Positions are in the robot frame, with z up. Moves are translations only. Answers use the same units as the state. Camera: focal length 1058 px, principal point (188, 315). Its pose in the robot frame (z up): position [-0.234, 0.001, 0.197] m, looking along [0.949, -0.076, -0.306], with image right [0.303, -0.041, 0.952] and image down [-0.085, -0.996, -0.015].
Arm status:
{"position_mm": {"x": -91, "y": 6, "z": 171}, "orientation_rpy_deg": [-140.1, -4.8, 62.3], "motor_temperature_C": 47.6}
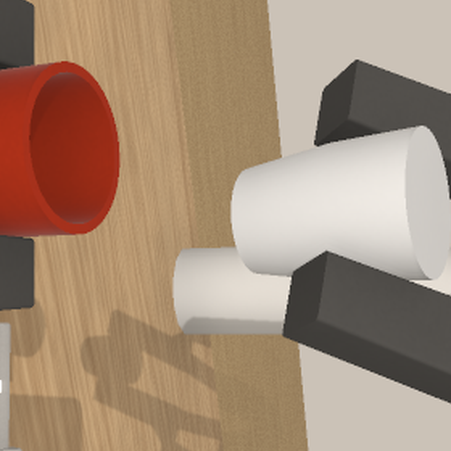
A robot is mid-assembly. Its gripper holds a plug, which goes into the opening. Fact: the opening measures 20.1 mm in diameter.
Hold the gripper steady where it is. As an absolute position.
{"x": -91, "y": 6, "z": 171}

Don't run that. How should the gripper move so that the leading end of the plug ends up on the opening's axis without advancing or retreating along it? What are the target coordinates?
{"x": -111, "y": 16, "z": 167}
